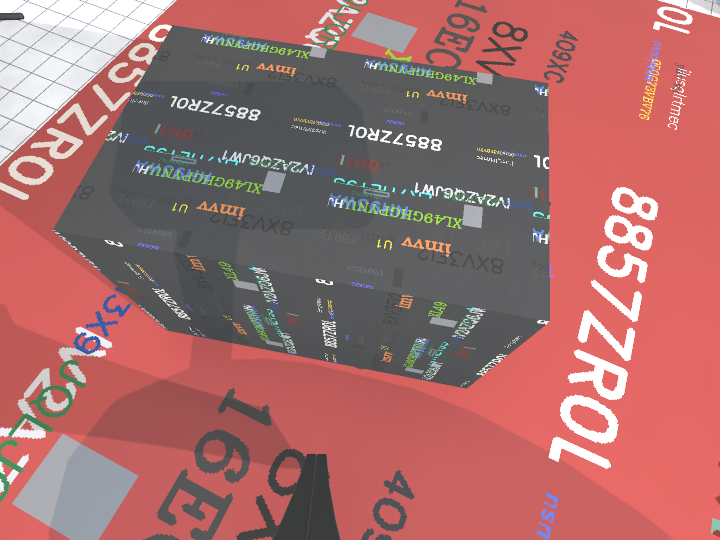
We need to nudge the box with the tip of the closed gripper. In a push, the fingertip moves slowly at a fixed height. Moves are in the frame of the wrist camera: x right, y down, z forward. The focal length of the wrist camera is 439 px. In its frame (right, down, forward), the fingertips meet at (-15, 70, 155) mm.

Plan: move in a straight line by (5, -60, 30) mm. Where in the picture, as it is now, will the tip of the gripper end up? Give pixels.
(334, 293)

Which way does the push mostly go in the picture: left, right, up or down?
up

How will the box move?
It slides along with almost no turn.

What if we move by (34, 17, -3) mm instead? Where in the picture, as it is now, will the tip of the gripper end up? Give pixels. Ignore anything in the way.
(415, 521)

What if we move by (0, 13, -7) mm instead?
(314, 515)
